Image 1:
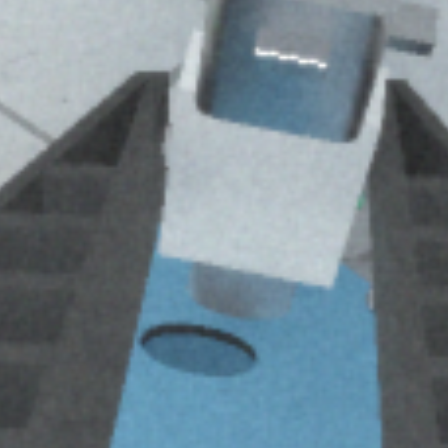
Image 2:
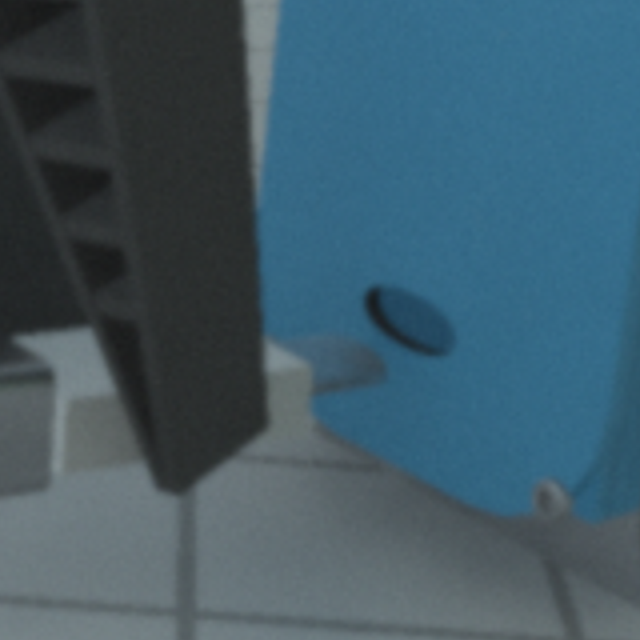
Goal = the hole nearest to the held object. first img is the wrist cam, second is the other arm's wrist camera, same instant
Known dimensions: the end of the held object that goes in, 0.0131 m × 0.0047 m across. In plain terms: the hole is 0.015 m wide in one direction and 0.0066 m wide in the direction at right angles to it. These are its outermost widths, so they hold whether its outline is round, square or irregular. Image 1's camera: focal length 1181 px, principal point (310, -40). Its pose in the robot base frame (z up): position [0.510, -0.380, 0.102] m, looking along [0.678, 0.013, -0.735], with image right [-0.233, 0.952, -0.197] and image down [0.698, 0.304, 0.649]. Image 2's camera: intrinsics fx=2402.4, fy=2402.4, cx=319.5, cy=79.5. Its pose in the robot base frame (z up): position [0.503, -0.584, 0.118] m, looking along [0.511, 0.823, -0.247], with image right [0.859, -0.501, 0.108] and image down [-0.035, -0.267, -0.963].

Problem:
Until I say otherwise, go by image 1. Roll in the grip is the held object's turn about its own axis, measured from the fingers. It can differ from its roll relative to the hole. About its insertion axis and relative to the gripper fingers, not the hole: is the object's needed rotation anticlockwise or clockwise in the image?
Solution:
anticlockwise

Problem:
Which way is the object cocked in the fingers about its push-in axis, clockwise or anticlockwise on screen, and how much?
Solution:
clockwise, 6°

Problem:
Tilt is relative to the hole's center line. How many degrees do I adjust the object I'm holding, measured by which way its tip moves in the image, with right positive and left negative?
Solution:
6°

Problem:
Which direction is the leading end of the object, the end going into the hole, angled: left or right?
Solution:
left

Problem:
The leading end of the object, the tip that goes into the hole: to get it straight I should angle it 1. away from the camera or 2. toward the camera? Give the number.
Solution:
2

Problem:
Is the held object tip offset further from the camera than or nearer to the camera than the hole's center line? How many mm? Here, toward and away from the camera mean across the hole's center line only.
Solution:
Further, 4.0 mm

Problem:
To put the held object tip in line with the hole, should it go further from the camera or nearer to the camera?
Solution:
Nearer

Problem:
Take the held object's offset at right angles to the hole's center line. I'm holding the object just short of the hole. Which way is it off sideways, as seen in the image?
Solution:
Right.

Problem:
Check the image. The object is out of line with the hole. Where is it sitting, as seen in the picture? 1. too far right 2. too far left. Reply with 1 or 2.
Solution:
1

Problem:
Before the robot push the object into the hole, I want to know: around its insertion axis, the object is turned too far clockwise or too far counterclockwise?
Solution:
Too far counterclockwise

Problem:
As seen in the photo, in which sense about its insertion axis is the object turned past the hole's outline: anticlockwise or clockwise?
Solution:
anticlockwise
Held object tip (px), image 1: (238, 301)
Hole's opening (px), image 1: (198, 349)
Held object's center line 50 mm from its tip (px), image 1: (295, 29)
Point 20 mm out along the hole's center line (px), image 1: (193, 255)
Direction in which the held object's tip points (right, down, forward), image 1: [-0.15, 0.71, 0.68]
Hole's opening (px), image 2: (408, 320)
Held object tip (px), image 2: (354, 359)
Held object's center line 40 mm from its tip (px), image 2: (39, 403)
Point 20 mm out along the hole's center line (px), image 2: (273, 349)
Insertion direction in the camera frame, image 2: [0.74, -0.09, 0.67]
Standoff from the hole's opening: 3.9 mm
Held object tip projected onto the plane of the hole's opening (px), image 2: (380, 353)
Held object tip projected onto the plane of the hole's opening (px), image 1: (238, 318)

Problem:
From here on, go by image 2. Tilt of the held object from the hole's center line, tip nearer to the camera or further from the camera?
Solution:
Nearer

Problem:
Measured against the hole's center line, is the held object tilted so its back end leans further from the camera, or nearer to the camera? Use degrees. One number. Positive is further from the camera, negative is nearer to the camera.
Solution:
6
